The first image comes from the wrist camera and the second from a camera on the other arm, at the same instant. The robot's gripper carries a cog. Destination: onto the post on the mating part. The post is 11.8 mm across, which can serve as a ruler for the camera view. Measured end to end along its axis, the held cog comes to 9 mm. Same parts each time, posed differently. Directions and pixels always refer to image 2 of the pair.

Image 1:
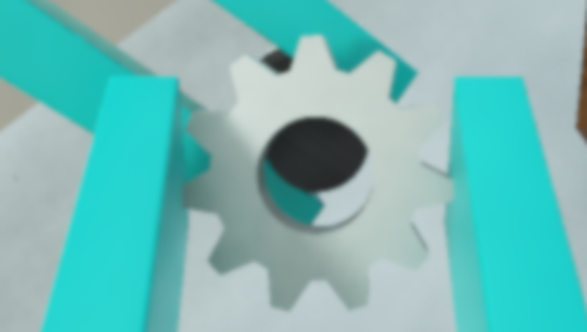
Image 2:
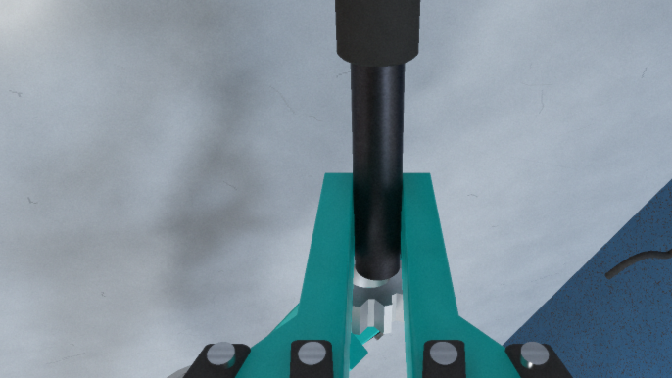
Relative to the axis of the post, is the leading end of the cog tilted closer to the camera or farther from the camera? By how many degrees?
5.7° farther

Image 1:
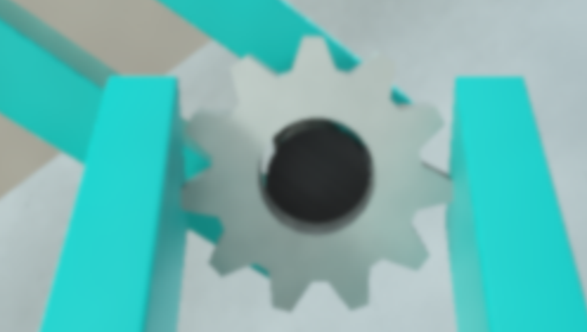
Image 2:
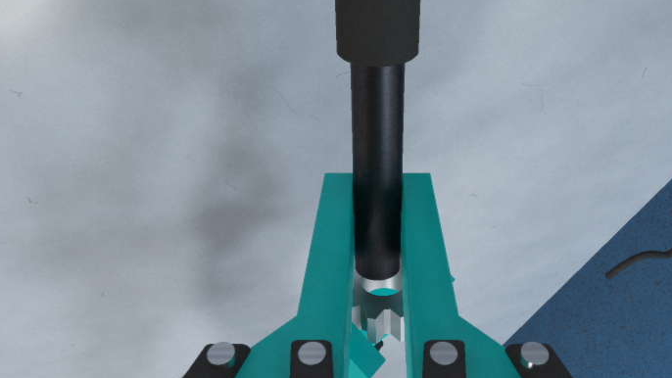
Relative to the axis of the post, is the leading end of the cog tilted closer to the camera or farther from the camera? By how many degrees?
1.5° closer

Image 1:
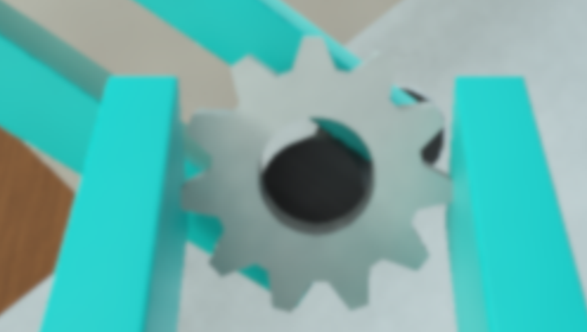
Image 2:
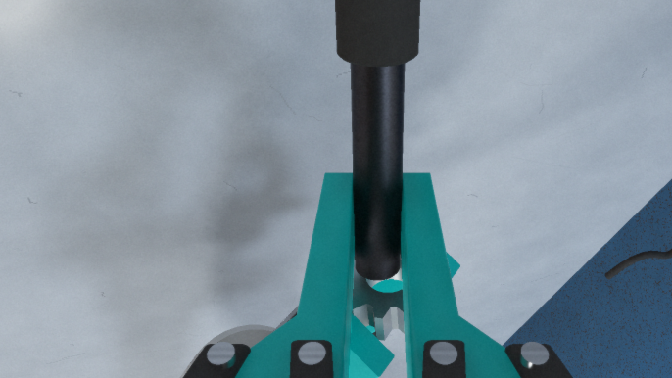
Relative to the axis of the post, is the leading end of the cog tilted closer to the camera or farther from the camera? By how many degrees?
7.6° closer

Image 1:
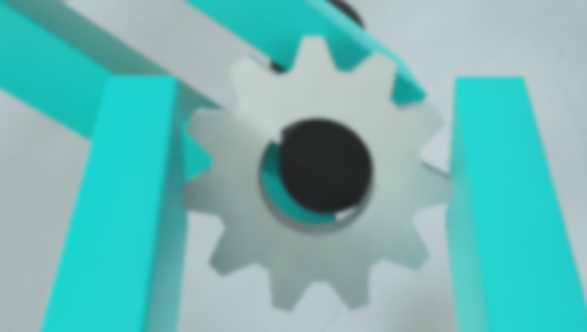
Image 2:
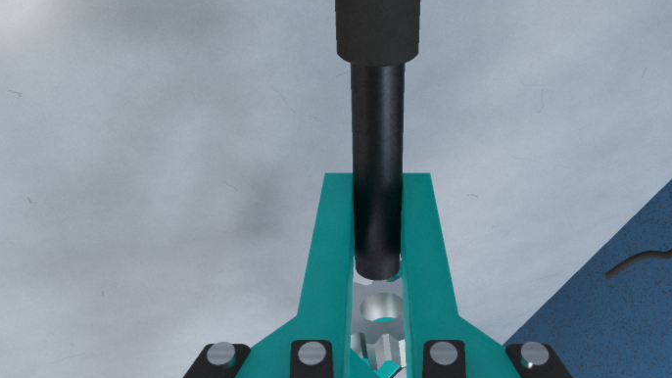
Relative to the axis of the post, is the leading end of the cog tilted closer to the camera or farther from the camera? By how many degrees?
4.4° farther
